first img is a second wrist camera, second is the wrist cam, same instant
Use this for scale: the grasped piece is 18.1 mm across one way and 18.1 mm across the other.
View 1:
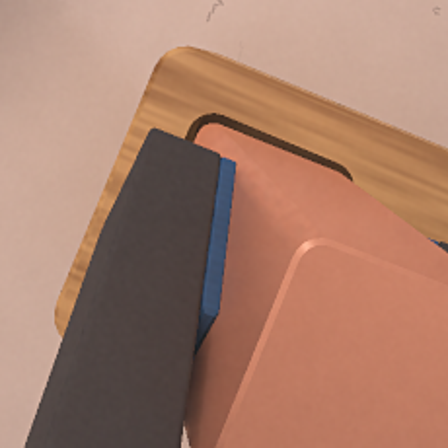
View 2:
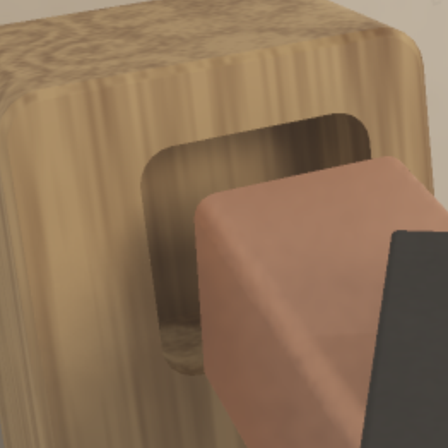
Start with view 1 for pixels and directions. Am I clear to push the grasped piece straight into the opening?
No. Tilt the grasped piece's rear end 11° left and 5° toward the top of the picture, pivoting on its tip. Then slide it straight in.
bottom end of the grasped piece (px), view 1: [247, 224]
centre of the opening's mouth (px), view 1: [246, 221]
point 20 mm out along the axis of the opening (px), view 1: [236, 245]
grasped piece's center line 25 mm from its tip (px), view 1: [286, 279]
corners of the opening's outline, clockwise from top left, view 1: [198, 104], [362, 173], [295, 340], [130, 270]
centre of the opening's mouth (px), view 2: [267, 243]
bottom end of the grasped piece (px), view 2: [302, 268]
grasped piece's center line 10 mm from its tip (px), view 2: [349, 331]
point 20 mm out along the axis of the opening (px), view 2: [356, 321]
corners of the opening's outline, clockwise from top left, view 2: [135, 153], [366, 106], [387, 325], [166, 383]
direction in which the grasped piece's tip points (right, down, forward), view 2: [-0.44, -0.40, 0.81]
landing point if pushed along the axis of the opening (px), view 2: [275, 244]
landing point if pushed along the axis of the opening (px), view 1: [250, 217]
